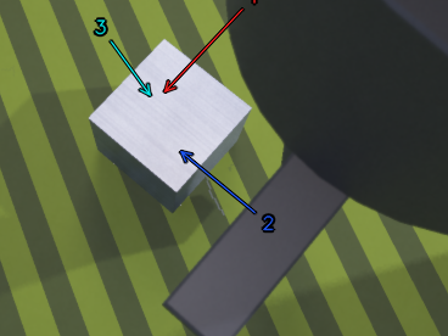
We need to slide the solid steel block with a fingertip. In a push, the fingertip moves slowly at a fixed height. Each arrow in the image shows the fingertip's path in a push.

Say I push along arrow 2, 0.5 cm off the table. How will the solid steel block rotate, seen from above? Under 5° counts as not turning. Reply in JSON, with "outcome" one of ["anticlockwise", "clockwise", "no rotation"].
{"outcome": "no rotation"}
